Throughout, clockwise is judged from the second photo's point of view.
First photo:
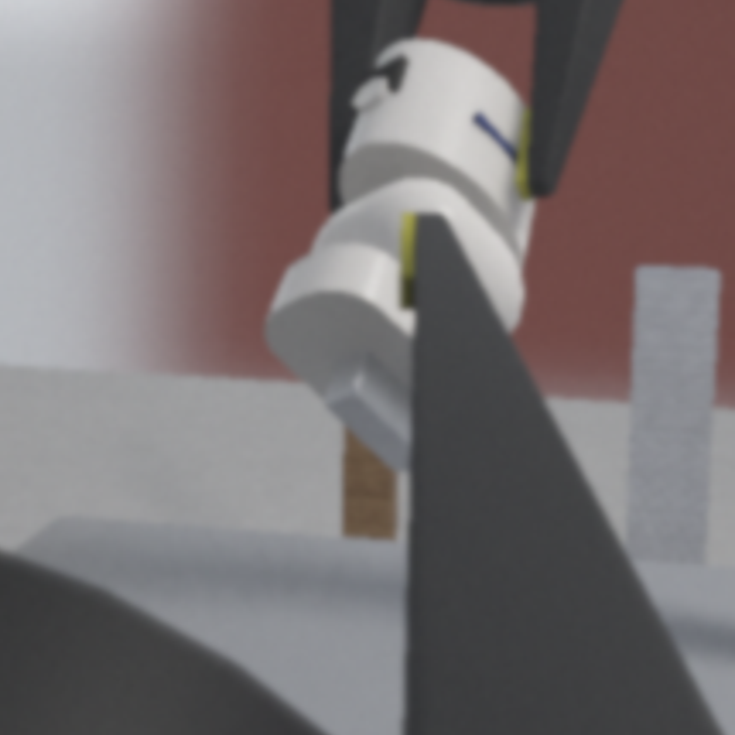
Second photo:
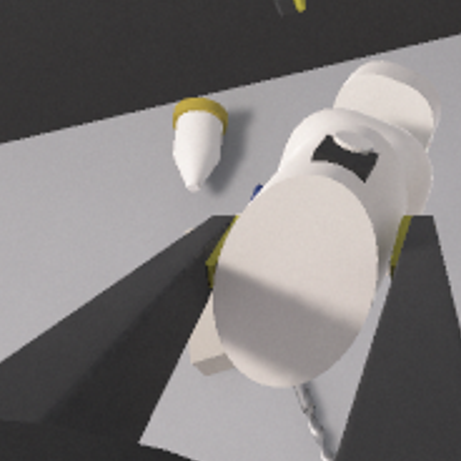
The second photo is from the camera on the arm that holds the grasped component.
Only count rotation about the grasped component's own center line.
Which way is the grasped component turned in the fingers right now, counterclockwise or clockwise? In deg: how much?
Clockwise, 21 degrees
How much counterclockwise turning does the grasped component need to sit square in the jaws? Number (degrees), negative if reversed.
21
